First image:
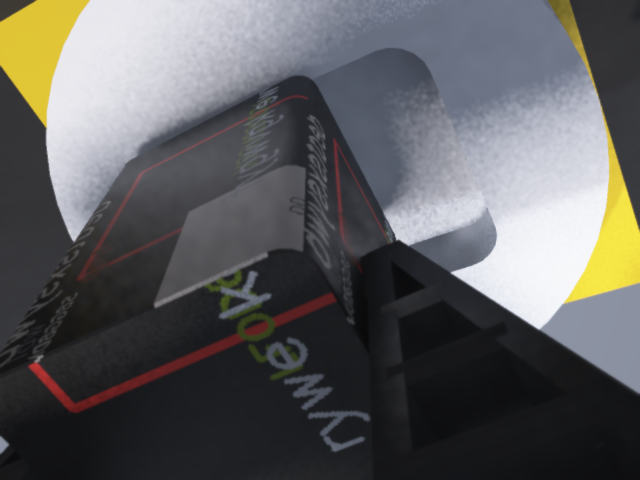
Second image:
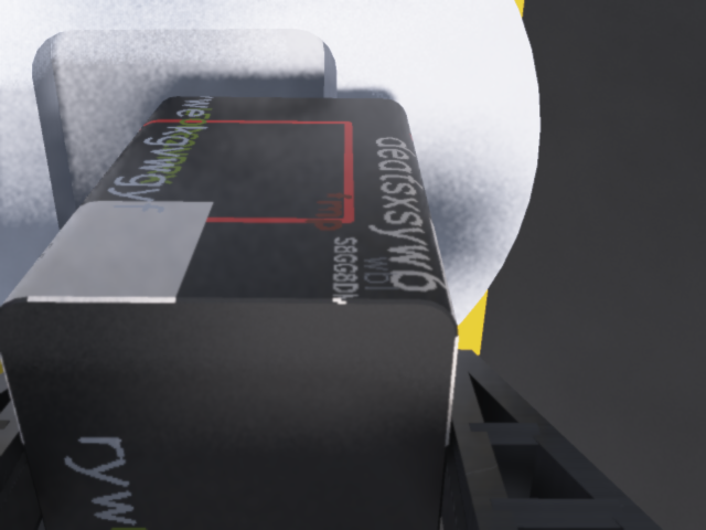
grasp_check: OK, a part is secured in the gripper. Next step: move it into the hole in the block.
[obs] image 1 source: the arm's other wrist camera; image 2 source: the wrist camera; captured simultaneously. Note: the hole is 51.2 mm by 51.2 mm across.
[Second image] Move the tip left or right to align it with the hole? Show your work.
Tip at (285, 213), hole at (197, 174)
Gap along the axis ≈ 5.0 mm
Pushed straight in, it lands at (282, 202)
Its miss has a component of 81.9 px right
Scale that way ≈ 5.41 px/mm
Offset = 81.9 / 5.41 = 15.1 mm
Answer: left

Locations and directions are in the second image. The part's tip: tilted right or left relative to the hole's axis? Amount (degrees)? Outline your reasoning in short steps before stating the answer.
Tip at (285, 213)
50 mm back along its center line: (255, 379)
If it were straight, that would be at (322, 373)
The difference has a component of 66.3 px left
At about 8.04 px/mm, that's 66.3 / 8.04 = 8.2 mm
Its rear end leans asin(8.2 / 50) = 9° that way, so its tip points right
Answer: right, 9°

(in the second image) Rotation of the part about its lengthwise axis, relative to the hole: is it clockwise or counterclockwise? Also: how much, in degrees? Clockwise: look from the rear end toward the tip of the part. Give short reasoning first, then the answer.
Across its tip, its midline runs from (167, 212) to (402, 214)
Matched to the hole, that would run from (167, 210) to (402, 215)
So it's rolled about 1° counterclockwise
Answer: counterclockwise, 1°

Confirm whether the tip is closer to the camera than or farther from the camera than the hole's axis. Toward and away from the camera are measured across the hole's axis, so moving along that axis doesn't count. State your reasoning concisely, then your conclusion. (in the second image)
The second image: tip at (285, 213), hole at (197, 174)
The first image: tip at (263, 209), hole at (347, 197)
Let g be the gap along the axis, d the offset away from the second image's camera, and s the offset to the right in the second image
s ≈ 15.1 mm
In the second image it looks 6.2 mm out along the axis: 0.35 g + 0.92 d - 0.14 s = 6.2
In the first image it looks 5.9 mm out along the axis: 0.5 g - 0.68 d + 0.54 s = 5.9
Solving: g = 5.1 mm, d = 7.1 mm
Answer: farther

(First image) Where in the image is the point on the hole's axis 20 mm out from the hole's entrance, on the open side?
(335, 250)

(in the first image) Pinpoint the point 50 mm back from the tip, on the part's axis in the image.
(239, 364)

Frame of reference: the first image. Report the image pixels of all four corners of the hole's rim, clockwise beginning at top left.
(181, 138), (414, 33), (507, 254), (296, 320)

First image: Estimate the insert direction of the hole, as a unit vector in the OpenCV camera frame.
[0.14, -0.54, 0.83]

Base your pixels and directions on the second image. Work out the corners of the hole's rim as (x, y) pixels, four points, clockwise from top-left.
(23, 30), (337, 28), (334, 286), (72, 303)

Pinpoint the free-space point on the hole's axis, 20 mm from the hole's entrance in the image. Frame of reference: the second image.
(195, 218)

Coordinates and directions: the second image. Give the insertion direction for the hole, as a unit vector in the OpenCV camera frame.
[-0.17, -0.46, 0.87]

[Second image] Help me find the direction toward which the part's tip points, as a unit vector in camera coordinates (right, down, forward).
[-0.01, -0.47, 0.88]

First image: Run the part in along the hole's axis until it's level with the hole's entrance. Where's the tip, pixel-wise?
(268, 197)
